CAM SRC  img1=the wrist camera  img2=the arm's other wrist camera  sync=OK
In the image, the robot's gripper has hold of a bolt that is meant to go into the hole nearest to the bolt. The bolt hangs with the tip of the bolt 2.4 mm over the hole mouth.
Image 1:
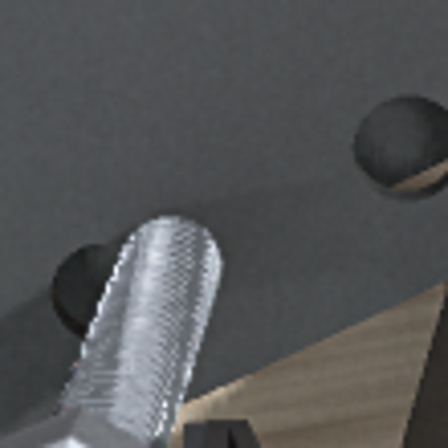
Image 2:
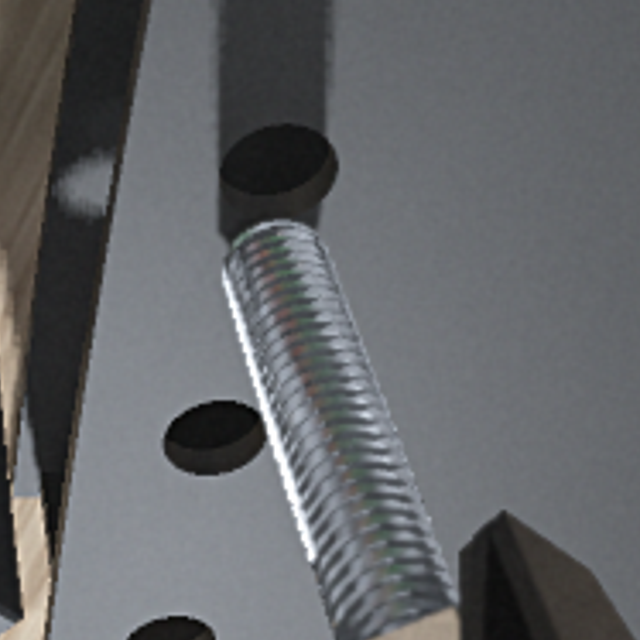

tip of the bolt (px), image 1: [173, 261]
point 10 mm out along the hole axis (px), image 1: [96, 330]
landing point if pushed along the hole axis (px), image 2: [269, 244]

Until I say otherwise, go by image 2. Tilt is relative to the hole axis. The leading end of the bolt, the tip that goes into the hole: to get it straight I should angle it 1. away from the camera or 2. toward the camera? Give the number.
2

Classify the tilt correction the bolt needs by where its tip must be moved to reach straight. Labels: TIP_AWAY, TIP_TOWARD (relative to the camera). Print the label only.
TIP_TOWARD
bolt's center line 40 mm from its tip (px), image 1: [109, 434]
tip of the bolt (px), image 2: [273, 260]
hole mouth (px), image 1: [105, 294]
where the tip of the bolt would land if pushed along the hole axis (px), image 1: [174, 253]
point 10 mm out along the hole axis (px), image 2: [297, 242]
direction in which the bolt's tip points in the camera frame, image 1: [0.08, -0.17, 0.98]

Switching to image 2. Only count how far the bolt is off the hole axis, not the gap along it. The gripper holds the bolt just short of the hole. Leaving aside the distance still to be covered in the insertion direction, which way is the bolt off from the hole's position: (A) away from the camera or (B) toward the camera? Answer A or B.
A
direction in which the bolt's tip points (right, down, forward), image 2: [-0.28, -0.73, 0.62]

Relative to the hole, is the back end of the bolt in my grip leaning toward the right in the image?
Yes

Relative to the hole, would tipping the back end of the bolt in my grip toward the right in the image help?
No
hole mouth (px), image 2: [278, 173]
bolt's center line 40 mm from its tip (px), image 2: [377, 563]

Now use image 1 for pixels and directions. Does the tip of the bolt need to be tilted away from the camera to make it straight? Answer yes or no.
yes

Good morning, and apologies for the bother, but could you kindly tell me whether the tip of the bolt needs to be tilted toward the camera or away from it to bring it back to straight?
Away

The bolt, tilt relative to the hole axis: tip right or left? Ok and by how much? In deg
right, 4°

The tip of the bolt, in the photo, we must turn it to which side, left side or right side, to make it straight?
left
